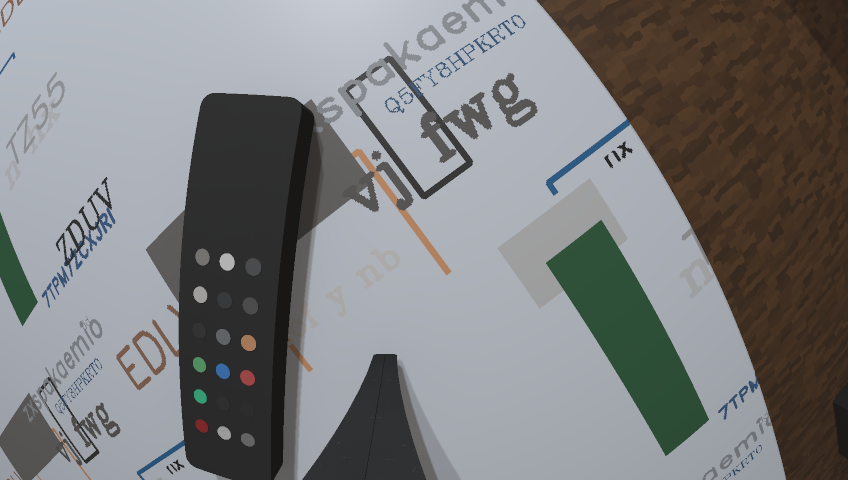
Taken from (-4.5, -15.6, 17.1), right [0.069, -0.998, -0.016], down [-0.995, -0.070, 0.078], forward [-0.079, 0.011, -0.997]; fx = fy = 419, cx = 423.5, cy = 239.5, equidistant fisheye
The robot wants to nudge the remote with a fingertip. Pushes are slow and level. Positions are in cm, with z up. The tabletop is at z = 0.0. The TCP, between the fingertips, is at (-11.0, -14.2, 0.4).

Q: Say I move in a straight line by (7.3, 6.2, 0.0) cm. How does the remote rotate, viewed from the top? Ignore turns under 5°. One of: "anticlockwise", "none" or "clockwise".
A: anticlockwise
